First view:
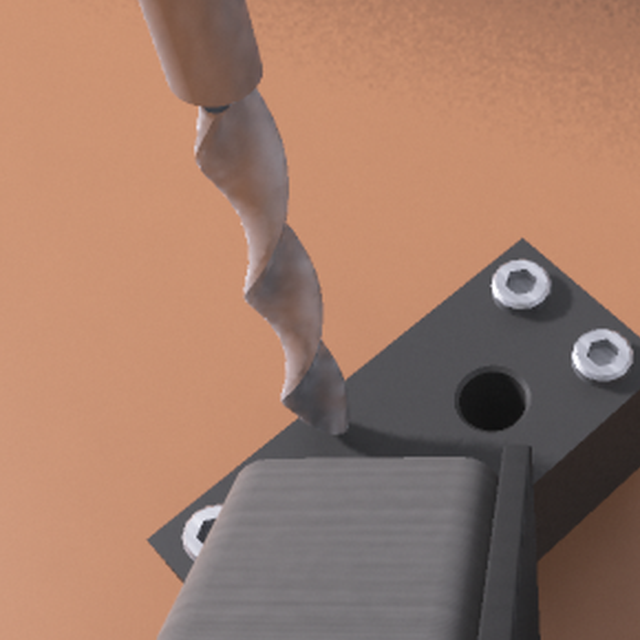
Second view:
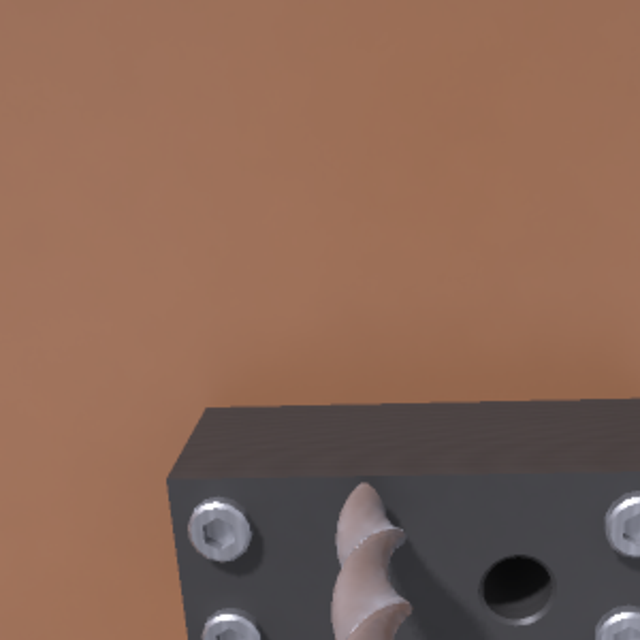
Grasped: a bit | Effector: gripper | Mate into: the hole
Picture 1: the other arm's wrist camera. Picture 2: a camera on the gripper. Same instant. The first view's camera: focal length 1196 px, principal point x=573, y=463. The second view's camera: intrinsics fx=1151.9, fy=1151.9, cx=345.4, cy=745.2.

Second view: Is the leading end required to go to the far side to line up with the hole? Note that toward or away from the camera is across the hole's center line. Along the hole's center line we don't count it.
Yes
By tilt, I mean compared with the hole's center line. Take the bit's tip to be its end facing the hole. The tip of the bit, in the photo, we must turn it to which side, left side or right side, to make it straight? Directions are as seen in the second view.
right
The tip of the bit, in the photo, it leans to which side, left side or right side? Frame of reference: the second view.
left
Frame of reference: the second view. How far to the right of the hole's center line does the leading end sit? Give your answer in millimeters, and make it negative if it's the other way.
-16
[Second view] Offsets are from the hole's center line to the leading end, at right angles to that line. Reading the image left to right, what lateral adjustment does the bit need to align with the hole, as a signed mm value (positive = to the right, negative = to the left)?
+16 mm
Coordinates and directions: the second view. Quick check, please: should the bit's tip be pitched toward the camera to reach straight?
Yes
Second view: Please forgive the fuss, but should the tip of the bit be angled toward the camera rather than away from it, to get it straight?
Yes
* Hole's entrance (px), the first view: x=492, y=399
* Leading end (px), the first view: x=321, y=417
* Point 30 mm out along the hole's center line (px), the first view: x=477, y=242
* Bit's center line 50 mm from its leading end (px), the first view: x=209, y=54
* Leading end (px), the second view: x=370, y=514
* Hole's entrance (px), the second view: x=517, y=590
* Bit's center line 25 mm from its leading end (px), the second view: x=372, y=610
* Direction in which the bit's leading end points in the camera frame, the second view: [0.02, -0.51, 0.86]
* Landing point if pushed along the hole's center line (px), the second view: x=372, y=504
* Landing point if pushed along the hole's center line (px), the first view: x=325, y=428
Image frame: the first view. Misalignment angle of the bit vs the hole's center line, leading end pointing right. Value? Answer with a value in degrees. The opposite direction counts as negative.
-1
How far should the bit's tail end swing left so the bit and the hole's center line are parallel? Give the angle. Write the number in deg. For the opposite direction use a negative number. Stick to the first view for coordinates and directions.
1
